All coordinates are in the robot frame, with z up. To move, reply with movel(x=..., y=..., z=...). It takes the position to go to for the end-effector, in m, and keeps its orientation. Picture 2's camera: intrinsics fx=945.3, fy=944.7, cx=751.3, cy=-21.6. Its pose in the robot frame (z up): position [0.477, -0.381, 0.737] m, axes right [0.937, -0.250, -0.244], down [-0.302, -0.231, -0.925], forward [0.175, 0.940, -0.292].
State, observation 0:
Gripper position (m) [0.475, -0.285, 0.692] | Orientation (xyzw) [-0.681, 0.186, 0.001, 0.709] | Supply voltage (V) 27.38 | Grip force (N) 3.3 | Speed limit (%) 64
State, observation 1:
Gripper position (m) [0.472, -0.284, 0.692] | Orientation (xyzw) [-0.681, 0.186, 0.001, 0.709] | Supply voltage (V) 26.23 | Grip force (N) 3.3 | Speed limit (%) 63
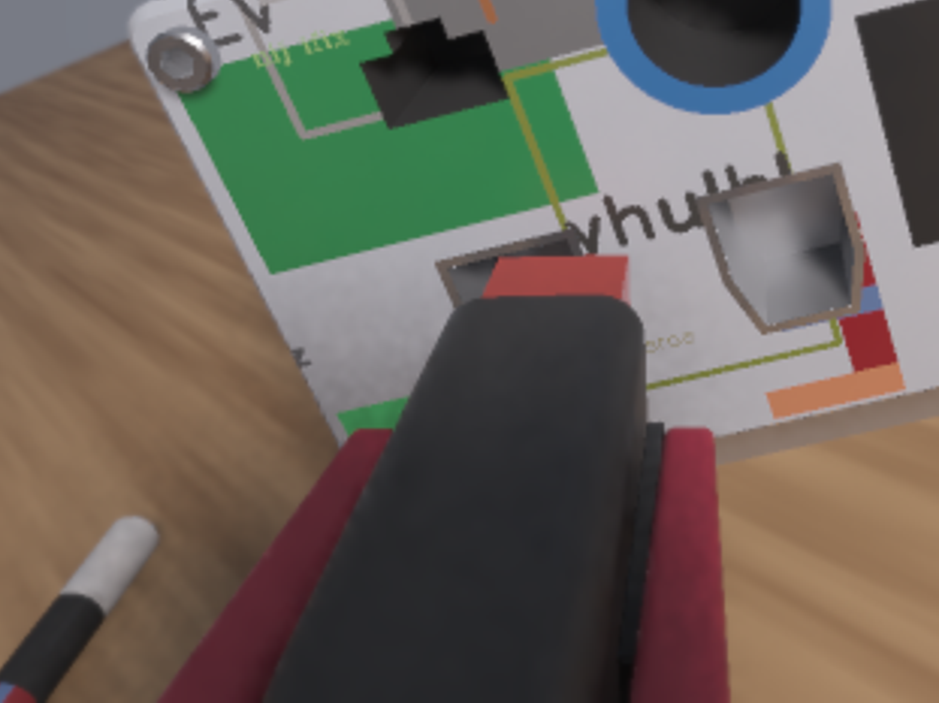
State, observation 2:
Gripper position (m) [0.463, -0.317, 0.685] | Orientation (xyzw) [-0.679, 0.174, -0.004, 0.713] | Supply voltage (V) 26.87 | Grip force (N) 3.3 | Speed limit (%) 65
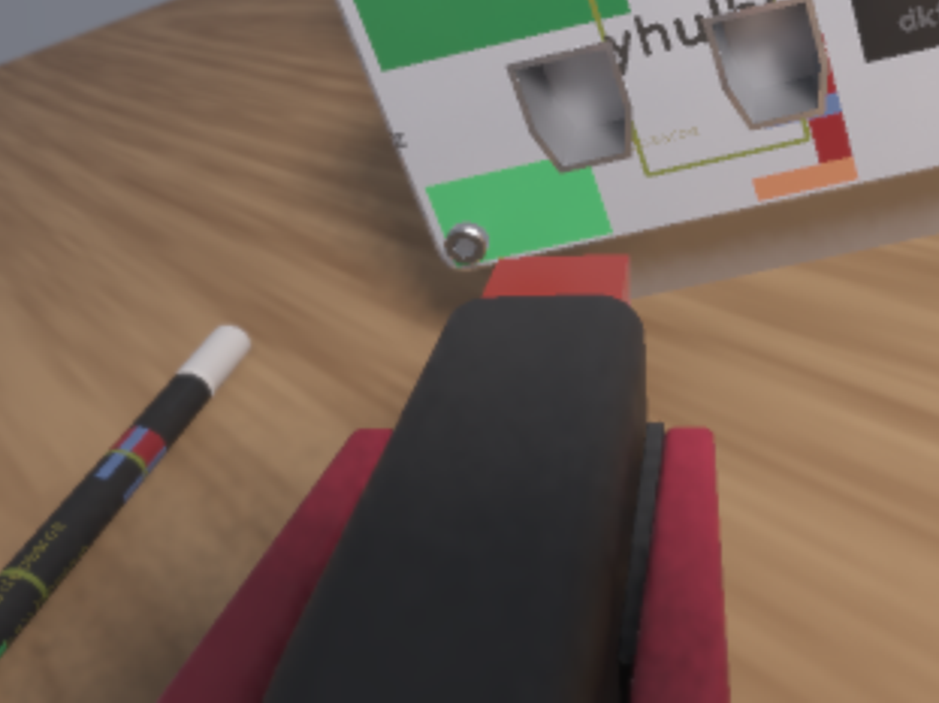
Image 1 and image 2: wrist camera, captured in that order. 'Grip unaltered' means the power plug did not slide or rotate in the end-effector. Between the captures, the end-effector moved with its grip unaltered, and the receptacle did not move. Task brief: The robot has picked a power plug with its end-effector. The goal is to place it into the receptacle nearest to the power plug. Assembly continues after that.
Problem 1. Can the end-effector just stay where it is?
movel(x=0.463, y=-0.317, z=0.685)

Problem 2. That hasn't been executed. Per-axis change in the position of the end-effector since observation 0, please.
[-0.012, -0.032, -0.007]
